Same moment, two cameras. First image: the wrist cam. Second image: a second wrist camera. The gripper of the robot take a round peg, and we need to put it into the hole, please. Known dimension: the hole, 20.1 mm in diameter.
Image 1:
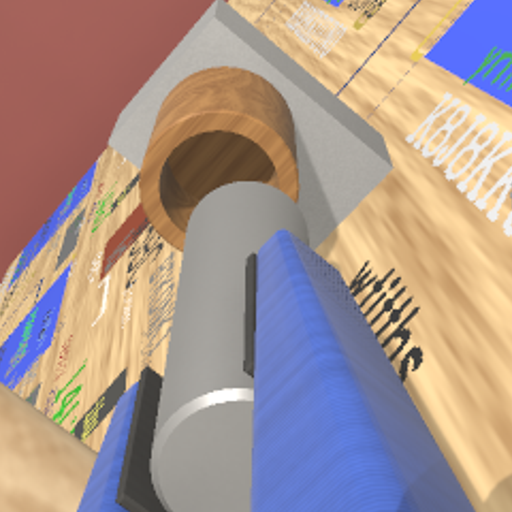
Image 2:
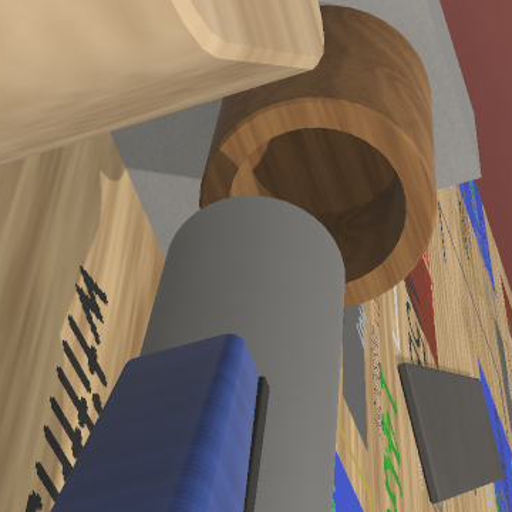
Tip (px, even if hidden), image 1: (247, 236)
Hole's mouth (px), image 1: (218, 188)
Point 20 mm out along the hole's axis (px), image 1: (213, 232)
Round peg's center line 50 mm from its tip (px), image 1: (243, 393)
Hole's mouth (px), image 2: (317, 209)
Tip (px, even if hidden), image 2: (255, 272)
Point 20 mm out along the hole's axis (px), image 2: (308, 298)
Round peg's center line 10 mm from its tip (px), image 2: (247, 321)
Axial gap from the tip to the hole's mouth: 11.2 mm
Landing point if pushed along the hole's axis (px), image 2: (263, 224)
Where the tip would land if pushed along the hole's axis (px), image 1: (248, 212)

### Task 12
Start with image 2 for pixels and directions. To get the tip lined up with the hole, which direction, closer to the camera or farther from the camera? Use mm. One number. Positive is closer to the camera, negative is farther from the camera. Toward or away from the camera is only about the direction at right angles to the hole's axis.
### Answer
2.8

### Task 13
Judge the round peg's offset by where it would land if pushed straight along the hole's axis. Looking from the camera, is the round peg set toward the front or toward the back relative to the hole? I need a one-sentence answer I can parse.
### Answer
It is set toward the back.

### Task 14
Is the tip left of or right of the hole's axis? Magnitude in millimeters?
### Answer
Left, 5.8 mm

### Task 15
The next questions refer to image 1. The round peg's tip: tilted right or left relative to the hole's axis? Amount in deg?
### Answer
Left, 0.4 degrees

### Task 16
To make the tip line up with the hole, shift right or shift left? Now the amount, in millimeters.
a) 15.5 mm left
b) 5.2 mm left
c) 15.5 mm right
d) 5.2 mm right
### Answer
b

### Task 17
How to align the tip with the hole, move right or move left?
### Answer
Left
